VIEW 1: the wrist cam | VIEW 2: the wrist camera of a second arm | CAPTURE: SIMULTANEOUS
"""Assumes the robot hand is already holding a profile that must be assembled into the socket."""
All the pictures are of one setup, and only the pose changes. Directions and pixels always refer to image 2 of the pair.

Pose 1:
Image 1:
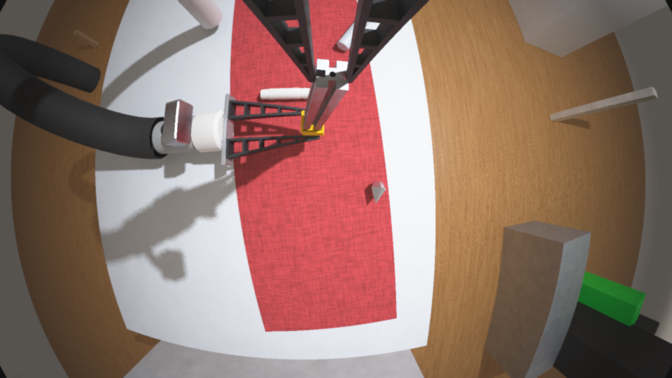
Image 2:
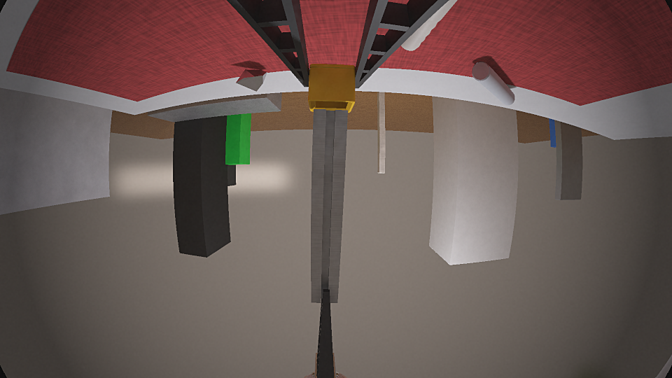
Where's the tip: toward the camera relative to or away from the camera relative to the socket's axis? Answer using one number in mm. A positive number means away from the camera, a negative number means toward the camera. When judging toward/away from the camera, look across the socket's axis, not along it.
0.0
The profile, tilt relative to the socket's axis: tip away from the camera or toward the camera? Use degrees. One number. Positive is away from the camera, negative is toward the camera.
-9
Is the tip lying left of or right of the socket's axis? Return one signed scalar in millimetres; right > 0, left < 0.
-0.2
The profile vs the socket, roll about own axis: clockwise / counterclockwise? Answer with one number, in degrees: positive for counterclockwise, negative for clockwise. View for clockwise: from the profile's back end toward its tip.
0
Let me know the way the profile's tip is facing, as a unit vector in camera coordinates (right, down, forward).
[0.04, -0.97, -0.24]

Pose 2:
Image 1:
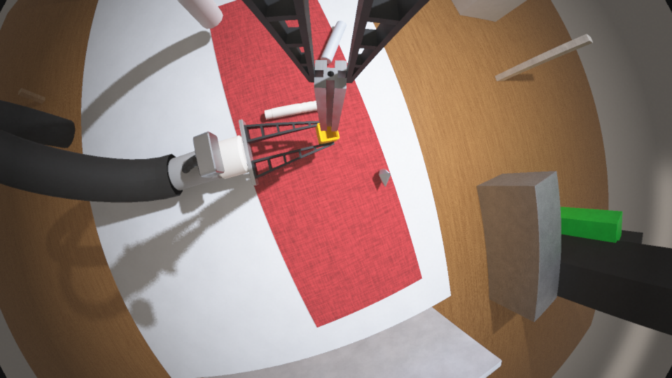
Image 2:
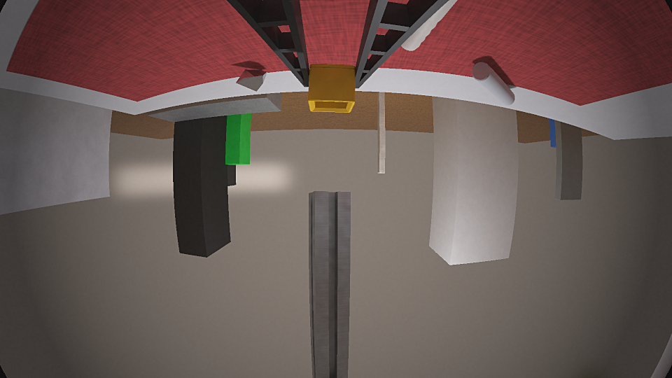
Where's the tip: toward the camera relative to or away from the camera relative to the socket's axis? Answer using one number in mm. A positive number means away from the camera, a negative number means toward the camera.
-8.3
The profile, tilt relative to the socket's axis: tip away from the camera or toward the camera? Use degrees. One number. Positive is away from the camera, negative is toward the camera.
10
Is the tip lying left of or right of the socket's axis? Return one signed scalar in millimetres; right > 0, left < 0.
-0.1
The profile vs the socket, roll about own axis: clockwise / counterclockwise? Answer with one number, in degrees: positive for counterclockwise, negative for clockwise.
-13
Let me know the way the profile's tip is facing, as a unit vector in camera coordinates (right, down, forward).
[0.00, -1.00, 0.08]
